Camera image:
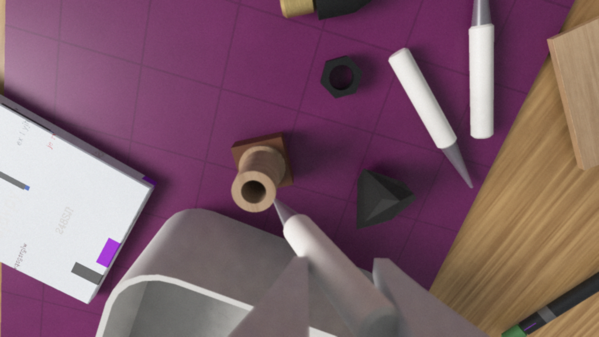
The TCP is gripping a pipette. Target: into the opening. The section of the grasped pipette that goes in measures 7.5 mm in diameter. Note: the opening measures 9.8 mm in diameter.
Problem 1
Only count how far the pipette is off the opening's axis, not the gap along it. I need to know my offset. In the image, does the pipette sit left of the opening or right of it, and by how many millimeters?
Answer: Right of it, 8.4 mm
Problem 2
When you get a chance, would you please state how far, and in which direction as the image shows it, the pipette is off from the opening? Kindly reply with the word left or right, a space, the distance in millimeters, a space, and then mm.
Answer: right 8.4 mm
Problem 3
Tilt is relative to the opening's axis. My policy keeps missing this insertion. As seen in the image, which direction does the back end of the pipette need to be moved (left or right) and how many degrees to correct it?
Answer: Left, 18 degrees
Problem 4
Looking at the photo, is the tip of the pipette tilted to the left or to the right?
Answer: To the left.
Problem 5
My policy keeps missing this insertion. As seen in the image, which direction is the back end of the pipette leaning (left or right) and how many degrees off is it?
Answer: Right, 18 degrees
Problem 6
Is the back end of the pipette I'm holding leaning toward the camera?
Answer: Yes.
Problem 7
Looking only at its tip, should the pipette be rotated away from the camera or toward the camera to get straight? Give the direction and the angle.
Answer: Toward the camera, 10°
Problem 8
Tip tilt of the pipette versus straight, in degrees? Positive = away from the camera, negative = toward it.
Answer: +10°
